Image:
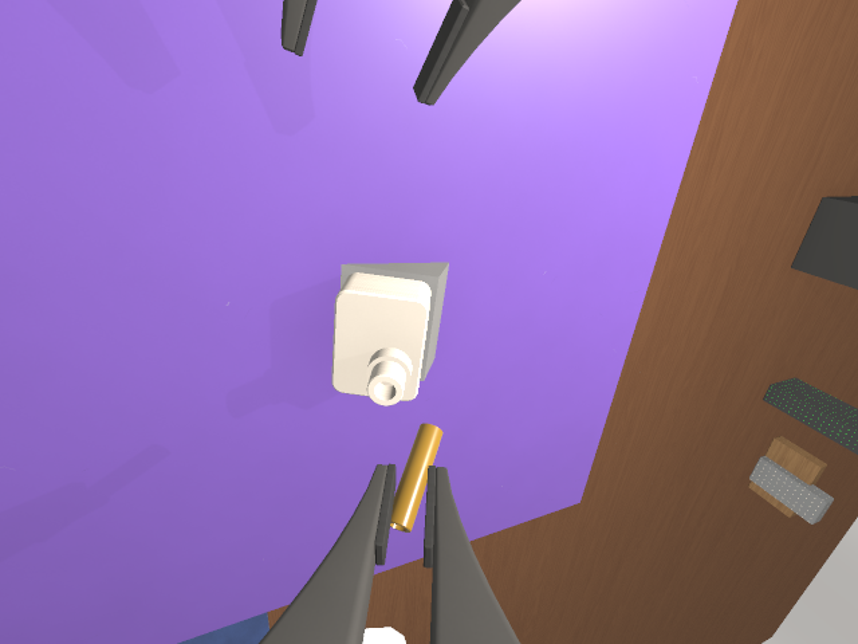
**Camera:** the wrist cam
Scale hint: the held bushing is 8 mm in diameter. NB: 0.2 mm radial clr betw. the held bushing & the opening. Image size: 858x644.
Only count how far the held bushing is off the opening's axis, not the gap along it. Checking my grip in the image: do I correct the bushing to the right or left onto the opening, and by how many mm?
Left, 18 mm

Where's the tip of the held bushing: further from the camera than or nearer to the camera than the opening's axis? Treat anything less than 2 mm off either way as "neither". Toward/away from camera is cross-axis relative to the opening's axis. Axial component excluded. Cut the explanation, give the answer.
Nearer

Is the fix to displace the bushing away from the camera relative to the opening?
Yes

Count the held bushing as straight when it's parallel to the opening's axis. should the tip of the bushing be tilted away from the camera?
yes

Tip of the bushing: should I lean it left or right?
Left.

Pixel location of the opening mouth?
[385, 391]

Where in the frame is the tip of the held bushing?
[431, 429]

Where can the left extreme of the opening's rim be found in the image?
[374, 389]

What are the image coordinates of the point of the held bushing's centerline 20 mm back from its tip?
[411, 488]

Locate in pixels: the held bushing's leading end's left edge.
[419, 425]

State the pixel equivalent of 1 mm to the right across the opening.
2.6

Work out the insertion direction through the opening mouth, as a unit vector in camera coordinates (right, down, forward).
[0.05, -0.42, 0.90]

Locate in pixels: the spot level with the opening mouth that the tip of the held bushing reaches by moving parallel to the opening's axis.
[433, 389]
